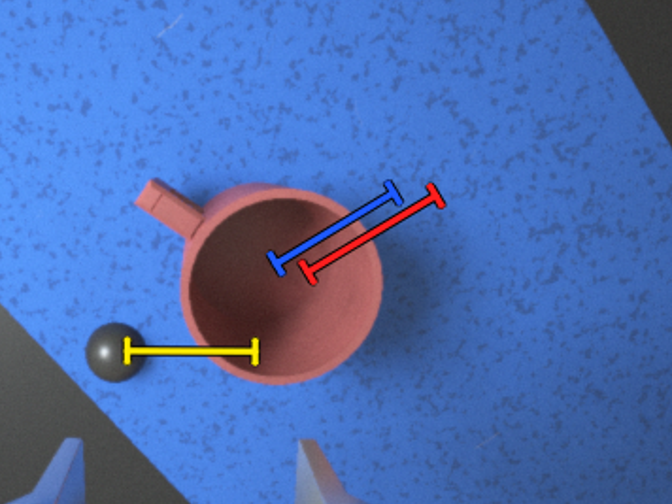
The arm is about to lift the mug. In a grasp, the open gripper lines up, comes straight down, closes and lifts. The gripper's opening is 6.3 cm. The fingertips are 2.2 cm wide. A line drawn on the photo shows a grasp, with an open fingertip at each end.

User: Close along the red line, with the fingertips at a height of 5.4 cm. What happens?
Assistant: It's held firmly, and lifts cleanly.
